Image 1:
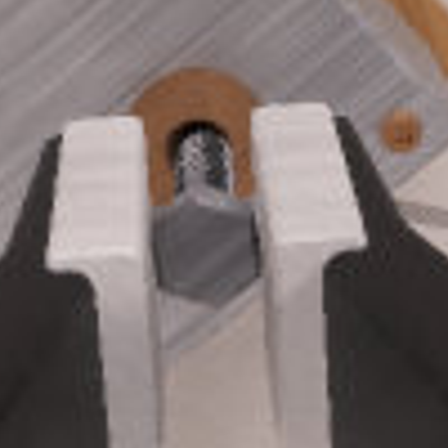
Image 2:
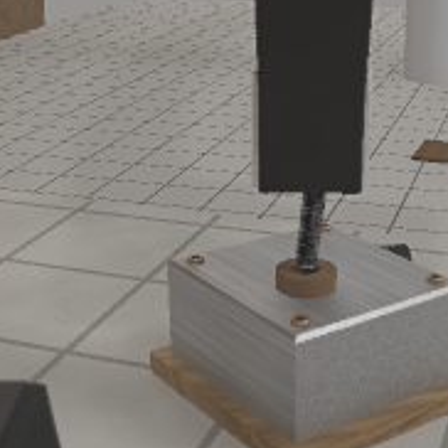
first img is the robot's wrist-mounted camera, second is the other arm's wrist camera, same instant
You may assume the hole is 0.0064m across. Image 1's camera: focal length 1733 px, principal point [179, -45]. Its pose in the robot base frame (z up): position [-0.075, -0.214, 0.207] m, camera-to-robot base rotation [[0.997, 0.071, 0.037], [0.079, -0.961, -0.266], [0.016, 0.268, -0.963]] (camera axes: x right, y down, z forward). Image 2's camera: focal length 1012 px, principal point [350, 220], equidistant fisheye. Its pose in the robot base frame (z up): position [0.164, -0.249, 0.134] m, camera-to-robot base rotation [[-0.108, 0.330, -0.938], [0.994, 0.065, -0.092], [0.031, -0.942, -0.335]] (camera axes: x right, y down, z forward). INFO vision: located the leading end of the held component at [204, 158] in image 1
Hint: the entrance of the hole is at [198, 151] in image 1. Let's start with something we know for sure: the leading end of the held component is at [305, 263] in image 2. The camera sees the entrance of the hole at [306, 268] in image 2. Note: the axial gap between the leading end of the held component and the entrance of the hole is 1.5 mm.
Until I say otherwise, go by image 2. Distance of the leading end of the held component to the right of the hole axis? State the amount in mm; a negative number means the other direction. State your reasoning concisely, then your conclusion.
Leading end at [305, 263], hole at [306, 268]
Gap along the axis ≈ 1.5 mm
Pushed straight in, it lands at [305, 269]
Its miss has a component of 0.9 px to the left
Scale that way ≈ 4.06 px/mm
Offset = 0.9 / 4.06 = 0.2 mm
=> -0.2
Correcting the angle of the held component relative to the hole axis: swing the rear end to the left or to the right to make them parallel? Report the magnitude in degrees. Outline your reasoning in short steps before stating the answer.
Leading end at [305, 263]
10 mm back along its center line: [310, 225]
If it were straight, that would be at [306, 225]
The difference has a component of 4.5 px to the right
At about 4.13 px/mm, that's 4.5 / 4.13 = 1.1 mm
Its rear end leans asin(1.1 / 10) = 6° that way, so its leading end points to the left
=> Left, 6°
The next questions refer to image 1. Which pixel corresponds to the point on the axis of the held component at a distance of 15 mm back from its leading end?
[205, 202]
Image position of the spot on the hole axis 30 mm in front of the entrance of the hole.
[207, 280]
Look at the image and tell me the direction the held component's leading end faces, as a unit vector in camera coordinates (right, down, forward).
[0.01, -0.16, 0.99]
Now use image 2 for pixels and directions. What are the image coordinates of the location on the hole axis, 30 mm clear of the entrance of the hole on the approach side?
[308, 151]
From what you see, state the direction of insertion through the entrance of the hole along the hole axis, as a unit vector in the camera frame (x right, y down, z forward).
[-0.03, 0.94, 0.33]
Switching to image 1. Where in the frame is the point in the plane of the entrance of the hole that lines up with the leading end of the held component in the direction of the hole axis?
[204, 153]
